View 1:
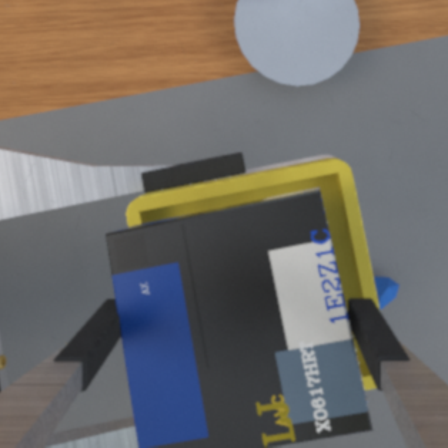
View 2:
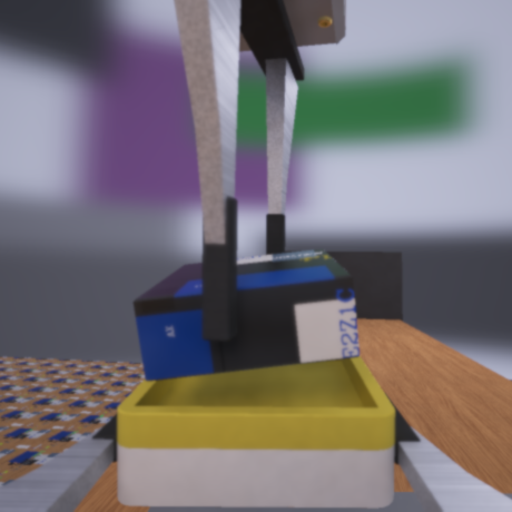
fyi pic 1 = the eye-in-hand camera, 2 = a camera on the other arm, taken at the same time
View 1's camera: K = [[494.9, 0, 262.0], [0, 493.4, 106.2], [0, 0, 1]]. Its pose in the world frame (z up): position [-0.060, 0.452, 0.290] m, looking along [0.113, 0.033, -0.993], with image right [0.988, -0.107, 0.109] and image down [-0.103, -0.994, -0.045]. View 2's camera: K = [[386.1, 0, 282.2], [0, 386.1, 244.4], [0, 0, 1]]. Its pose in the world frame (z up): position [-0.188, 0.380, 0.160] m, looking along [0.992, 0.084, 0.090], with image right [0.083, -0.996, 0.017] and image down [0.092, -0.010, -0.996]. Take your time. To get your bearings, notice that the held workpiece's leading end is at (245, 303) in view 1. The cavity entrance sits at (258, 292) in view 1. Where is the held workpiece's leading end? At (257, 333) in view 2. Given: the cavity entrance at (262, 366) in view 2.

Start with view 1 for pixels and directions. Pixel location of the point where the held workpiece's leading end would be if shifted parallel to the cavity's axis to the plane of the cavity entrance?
(246, 289)

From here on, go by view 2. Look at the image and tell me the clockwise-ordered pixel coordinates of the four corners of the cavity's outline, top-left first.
(191, 340), (341, 342), (378, 407), (134, 405)

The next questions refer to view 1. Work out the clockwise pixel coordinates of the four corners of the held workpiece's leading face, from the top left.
(136, 224), (319, 187), (364, 390), (168, 423)

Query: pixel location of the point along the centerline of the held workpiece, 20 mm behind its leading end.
(233, 324)

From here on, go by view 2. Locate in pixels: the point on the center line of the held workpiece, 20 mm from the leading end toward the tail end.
(250, 276)

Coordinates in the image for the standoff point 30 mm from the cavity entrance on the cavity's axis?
(263, 281)

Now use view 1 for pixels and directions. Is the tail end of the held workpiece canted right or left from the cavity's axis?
left

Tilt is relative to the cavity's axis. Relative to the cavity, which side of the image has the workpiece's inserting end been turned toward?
Right

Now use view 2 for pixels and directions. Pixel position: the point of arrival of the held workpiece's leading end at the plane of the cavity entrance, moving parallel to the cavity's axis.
(257, 369)

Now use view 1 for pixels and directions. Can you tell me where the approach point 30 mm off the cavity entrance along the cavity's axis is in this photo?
(257, 332)

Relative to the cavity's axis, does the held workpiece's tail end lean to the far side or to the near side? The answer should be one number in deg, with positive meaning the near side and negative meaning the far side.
+5

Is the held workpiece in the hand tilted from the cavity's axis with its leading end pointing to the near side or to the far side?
far side

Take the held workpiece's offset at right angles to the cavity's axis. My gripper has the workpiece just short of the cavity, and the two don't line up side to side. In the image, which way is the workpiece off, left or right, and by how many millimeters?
Left, 4 mm

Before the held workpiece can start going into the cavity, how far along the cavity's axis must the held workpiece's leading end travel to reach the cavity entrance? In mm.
12 mm

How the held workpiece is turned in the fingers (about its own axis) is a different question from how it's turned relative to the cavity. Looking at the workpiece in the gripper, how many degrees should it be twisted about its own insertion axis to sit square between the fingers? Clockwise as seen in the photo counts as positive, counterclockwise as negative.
12°

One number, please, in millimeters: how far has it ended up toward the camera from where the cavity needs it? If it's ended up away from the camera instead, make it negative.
+1 mm

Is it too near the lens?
Yes

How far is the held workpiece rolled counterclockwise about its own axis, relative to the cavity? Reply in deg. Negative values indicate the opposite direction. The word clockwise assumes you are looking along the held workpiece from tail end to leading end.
+1

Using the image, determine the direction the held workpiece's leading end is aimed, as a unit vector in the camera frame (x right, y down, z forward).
[0.11, 0.13, 0.98]

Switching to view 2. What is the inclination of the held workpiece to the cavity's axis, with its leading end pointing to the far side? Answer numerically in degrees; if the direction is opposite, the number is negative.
+5

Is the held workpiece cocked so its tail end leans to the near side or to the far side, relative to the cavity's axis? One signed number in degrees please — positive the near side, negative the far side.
+5

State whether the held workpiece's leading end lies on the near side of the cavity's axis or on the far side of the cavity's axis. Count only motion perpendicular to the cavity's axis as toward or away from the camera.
near side

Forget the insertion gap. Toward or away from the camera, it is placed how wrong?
Too much toward the camera

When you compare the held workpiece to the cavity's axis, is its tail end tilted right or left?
left

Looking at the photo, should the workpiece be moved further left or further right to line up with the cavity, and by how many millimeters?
Further right, 2 mm

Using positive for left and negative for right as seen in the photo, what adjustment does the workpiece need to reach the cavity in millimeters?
-2 mm
